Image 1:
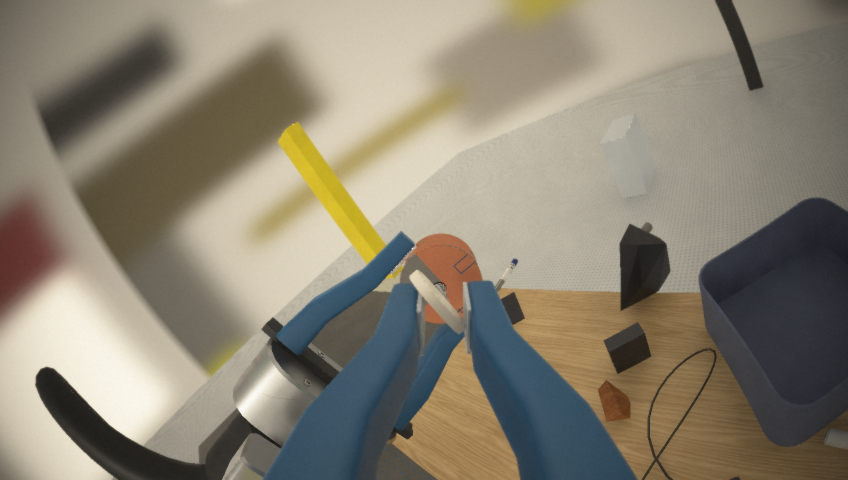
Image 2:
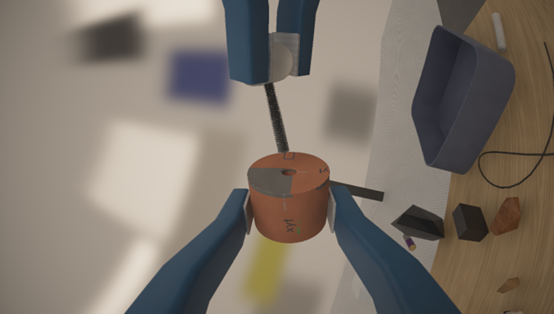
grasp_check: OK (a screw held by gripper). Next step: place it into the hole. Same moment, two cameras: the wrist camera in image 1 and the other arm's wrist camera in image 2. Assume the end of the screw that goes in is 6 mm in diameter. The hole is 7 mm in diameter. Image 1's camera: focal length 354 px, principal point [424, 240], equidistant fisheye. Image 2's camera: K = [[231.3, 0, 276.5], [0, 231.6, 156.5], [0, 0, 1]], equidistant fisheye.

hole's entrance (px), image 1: [439, 289]
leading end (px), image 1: [439, 289]
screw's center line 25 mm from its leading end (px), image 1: [439, 295]
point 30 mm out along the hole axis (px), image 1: [439, 313]
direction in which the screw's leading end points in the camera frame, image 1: [0.05, 0.04, 1.00]
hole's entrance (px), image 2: [289, 171]
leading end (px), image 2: [283, 151]
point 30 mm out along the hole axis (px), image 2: [286, 111]
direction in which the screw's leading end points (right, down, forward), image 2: [0.22, 0.94, 0.28]
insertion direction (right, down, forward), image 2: [0.06, 0.89, 0.45]
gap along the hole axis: 9.5 mm
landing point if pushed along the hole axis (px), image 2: [284, 169]
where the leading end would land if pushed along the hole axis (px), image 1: [439, 282]

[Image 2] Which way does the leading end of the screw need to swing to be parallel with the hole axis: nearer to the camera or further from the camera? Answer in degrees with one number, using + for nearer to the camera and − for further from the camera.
-10

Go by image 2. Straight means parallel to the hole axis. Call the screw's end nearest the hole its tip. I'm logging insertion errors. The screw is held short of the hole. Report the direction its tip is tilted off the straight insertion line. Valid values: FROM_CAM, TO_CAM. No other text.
TO_CAM

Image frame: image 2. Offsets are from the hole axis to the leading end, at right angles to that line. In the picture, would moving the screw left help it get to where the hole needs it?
No

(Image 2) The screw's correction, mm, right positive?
2.2 mm

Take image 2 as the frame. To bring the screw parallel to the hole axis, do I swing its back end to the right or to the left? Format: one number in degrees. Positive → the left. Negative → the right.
-9

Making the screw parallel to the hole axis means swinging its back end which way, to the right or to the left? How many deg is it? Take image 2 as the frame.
9° right

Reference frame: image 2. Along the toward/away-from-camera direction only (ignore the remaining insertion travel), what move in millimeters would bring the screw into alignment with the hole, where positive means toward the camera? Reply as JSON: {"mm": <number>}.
{"mm": 2.4}

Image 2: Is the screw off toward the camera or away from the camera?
away from the camera

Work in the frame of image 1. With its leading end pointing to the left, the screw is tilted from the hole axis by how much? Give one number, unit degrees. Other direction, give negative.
0
